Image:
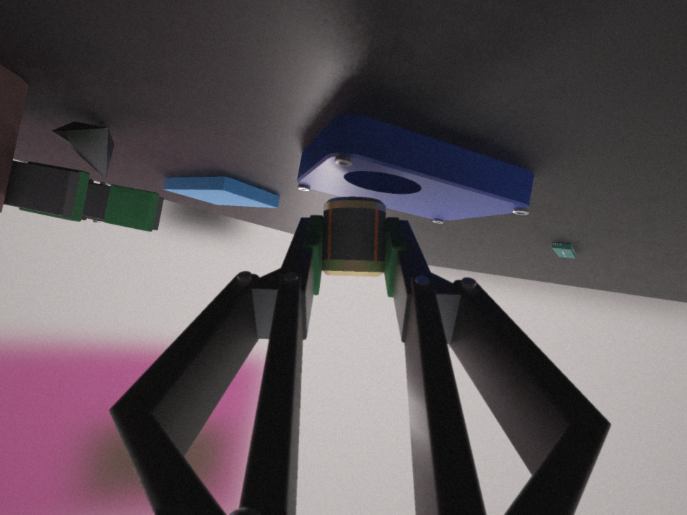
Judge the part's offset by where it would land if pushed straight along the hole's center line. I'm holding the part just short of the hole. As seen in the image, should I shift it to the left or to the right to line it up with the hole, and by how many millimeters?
To the right, 10.7 mm
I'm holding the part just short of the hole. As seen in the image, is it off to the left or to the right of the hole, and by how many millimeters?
To the left, 10.7 mm
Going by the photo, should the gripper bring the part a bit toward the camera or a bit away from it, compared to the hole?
A bit toward the camera, 5.8 mm.
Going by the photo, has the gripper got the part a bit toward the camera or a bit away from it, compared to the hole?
A bit away from the camera, 5.8 mm.
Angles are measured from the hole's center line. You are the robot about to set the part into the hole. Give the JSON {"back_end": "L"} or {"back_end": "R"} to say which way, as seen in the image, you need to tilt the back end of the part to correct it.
{"back_end": "L"}
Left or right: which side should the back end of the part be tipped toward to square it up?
Left
